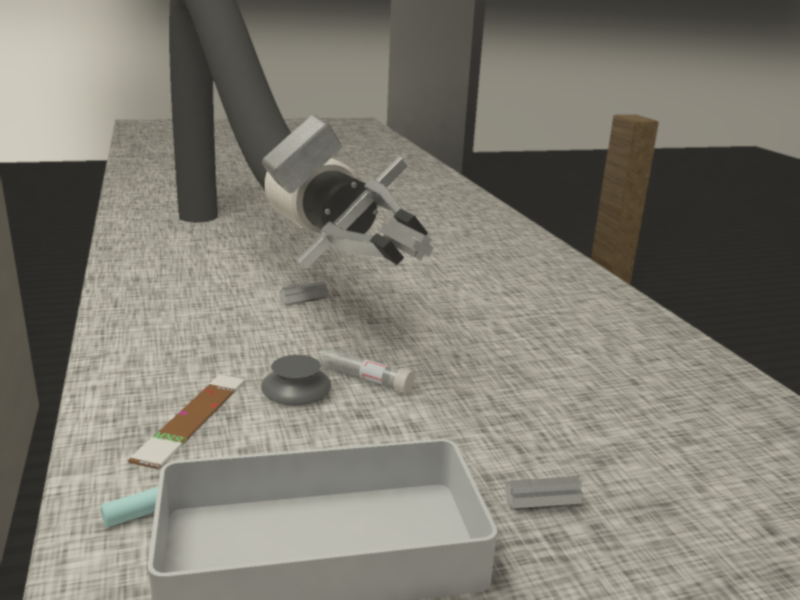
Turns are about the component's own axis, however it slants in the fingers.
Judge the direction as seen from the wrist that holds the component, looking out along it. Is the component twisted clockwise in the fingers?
Yes
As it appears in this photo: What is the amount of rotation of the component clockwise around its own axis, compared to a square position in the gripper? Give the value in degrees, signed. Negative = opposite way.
-22
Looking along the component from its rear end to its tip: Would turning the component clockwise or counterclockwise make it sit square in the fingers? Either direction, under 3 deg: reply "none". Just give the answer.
Counterclockwise
